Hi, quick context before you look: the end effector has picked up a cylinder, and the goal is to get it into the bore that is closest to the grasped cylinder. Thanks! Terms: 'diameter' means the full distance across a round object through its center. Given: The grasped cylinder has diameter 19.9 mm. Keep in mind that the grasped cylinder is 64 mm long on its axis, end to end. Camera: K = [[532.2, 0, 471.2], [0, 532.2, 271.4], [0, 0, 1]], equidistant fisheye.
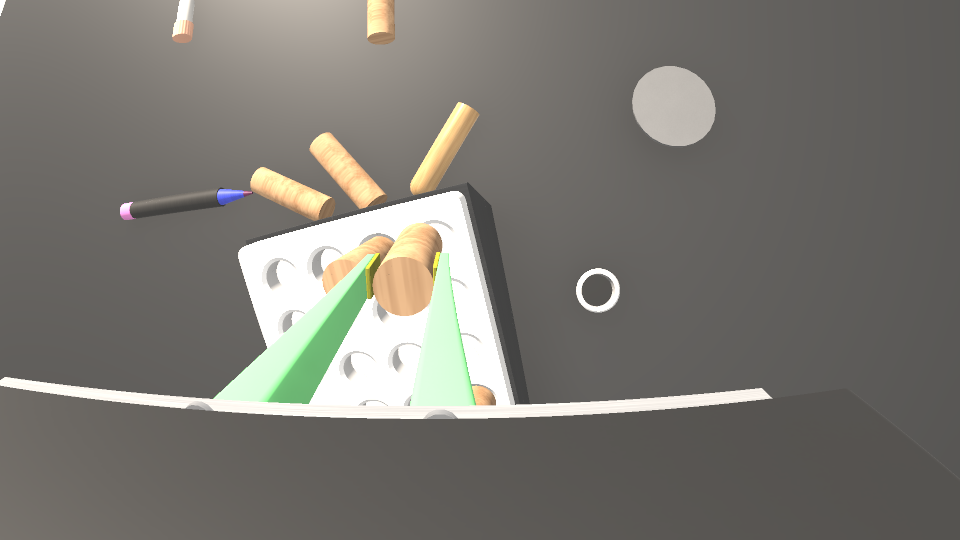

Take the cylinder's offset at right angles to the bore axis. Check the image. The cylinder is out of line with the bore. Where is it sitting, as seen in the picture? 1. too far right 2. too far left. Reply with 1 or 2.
2
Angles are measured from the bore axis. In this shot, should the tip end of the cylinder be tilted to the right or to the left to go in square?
It should be tilted to the right.
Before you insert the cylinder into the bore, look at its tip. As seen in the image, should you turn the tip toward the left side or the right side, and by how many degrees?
The right side, 8 degrees
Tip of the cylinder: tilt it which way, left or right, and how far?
8° to the right
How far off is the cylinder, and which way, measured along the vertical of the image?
4.8 mm toward the top
